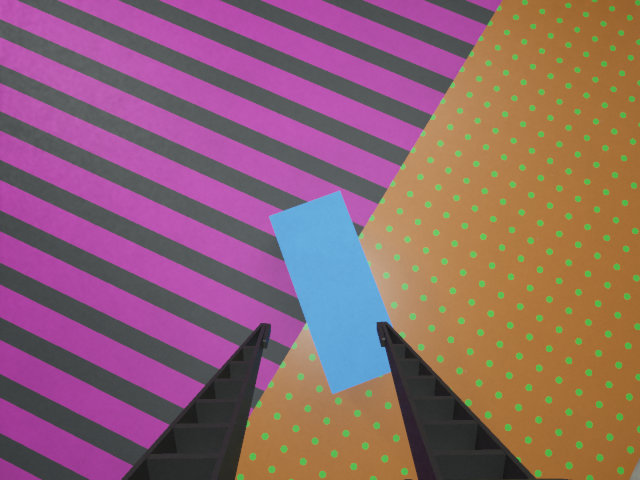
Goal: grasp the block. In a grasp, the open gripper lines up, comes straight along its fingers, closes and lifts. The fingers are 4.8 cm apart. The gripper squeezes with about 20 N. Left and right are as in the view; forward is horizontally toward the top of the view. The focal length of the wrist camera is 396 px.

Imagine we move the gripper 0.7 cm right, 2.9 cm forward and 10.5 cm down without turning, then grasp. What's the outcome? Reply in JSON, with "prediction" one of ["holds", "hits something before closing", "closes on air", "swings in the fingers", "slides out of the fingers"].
{"prediction": "hits something before closing"}
